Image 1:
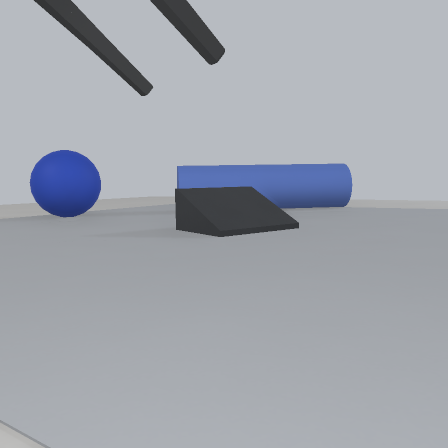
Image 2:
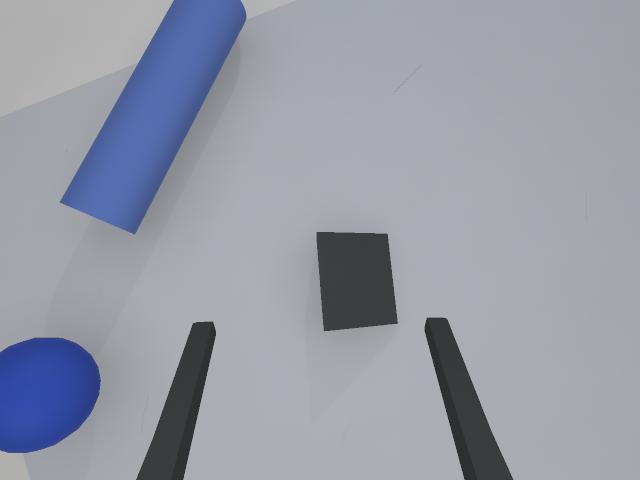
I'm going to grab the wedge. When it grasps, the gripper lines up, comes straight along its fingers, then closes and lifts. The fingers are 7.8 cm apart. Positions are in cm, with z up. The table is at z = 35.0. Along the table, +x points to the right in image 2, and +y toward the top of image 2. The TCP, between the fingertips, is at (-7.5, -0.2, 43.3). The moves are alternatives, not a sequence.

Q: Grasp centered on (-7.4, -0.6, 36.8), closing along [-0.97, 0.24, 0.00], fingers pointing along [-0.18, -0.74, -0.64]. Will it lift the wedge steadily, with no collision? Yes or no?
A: No

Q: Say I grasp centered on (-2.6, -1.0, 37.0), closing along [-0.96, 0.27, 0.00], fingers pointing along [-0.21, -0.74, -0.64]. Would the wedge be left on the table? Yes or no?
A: Yes

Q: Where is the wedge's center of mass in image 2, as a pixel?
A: (347, 280)

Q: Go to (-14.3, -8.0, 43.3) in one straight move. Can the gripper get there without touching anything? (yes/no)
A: yes

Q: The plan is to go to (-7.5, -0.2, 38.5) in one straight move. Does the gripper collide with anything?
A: No.

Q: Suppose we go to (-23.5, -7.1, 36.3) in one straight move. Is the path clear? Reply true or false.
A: false

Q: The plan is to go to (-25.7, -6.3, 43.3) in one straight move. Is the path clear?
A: Yes
